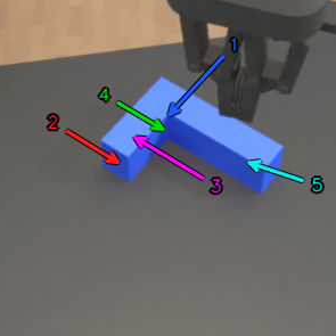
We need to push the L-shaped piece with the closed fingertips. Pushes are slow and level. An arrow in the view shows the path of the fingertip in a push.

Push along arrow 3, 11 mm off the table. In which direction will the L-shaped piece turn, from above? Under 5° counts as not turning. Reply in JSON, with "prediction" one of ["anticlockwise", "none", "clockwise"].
{"prediction": "clockwise"}
